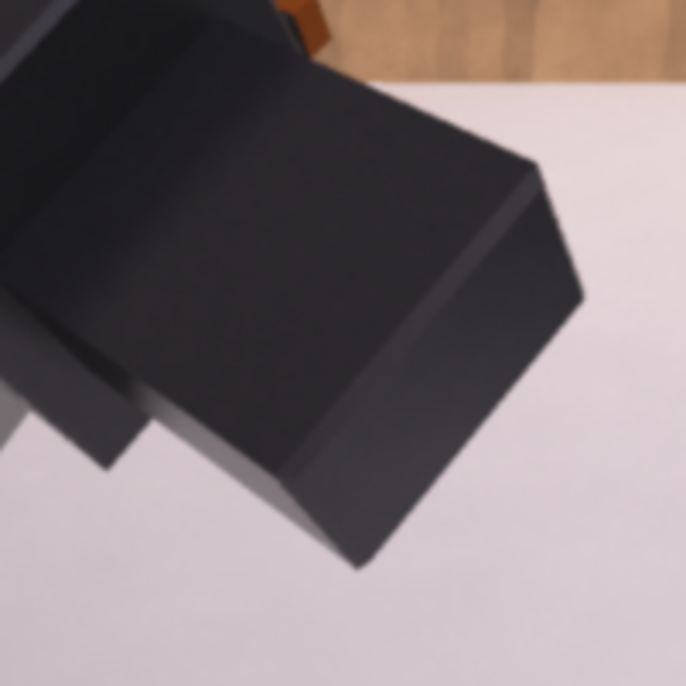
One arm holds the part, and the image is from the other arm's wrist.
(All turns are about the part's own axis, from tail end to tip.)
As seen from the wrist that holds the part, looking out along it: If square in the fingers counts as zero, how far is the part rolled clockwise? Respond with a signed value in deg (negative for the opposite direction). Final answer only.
10
